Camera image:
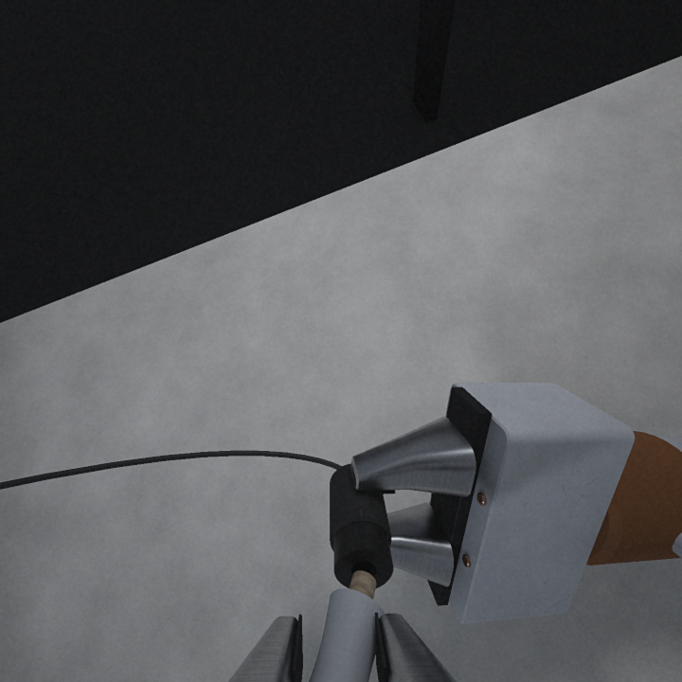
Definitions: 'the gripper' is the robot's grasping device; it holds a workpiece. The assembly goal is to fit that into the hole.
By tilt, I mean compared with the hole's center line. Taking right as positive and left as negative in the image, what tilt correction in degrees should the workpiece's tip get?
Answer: -20.1°
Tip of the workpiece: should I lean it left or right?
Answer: Left.
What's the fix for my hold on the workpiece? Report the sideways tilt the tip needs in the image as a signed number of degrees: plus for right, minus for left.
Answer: -20.1°
